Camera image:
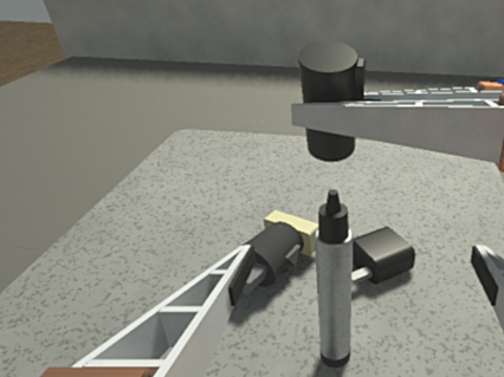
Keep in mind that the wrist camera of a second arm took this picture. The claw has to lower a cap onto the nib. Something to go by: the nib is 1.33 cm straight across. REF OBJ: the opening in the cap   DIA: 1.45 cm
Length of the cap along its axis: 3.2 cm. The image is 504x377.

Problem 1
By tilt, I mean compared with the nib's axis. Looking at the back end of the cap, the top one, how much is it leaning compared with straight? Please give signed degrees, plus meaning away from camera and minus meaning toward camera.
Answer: -15°
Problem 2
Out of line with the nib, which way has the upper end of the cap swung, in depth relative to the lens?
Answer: Toward the lens
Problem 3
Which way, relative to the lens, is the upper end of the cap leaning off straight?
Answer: Toward the lens
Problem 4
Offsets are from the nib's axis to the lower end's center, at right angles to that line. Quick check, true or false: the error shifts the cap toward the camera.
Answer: True
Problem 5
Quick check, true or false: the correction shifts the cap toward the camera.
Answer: False
